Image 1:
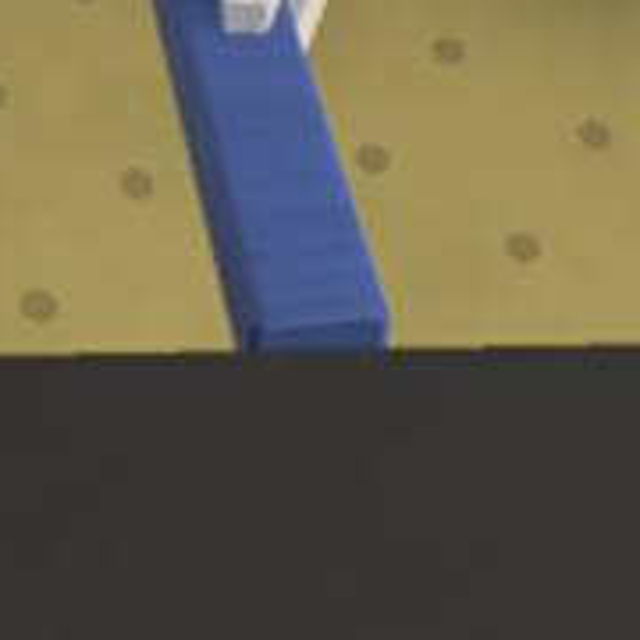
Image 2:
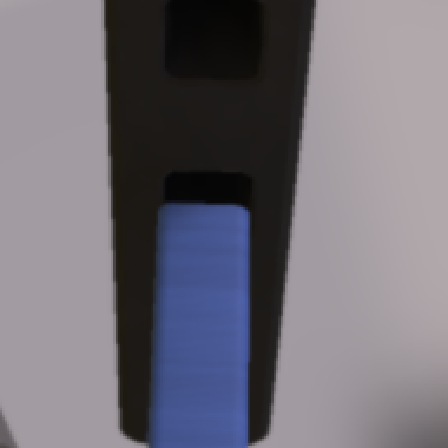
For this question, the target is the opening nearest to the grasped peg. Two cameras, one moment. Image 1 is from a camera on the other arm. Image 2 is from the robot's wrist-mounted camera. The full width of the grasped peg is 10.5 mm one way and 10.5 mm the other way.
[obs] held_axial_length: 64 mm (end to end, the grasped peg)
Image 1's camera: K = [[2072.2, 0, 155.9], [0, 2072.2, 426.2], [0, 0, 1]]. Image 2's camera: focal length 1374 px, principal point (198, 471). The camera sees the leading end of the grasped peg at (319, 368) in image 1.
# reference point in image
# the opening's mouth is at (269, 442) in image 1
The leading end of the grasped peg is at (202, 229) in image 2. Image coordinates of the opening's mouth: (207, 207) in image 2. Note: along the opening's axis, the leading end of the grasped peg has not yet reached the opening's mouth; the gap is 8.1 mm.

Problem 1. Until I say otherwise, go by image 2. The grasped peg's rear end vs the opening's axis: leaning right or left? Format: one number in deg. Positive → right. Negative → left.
-1
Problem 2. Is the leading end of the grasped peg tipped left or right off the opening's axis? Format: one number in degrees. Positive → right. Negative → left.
1
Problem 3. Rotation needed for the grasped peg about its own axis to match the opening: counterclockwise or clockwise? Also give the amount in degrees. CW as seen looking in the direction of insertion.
Counterclockwise, 1 degree
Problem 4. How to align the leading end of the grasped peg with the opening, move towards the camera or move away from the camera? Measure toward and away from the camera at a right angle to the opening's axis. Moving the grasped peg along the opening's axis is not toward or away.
Away
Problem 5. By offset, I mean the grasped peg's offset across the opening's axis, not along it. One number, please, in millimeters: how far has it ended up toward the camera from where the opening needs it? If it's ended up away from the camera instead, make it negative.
+4.1 mm
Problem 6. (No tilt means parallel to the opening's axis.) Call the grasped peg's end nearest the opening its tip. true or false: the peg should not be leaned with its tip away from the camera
false
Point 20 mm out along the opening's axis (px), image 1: (258, 255)
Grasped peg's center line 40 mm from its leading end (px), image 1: (231, 52)
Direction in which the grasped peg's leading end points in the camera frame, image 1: [0.14, 0.71, -0.69]
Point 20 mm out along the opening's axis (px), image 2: (206, 328)
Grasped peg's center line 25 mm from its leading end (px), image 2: (197, 411)
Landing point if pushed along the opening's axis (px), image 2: (203, 182)
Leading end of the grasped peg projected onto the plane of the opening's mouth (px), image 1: (326, 447)
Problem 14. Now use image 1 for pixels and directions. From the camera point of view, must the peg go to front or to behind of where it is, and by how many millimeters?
To front, 1.0 mm
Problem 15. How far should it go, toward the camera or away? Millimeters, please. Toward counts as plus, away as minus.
+1.0 mm
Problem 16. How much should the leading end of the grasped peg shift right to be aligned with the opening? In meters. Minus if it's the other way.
-0.0040
